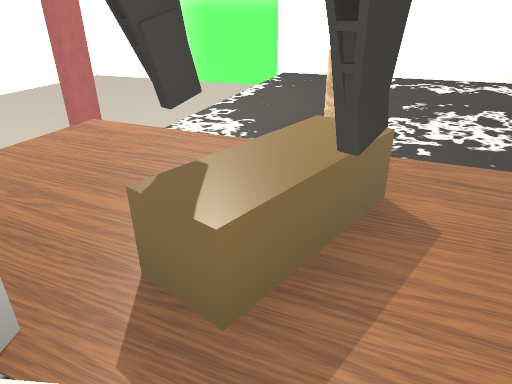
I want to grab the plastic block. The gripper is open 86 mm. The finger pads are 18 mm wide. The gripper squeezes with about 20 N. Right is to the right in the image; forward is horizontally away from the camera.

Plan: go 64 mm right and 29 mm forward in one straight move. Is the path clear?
Yes.
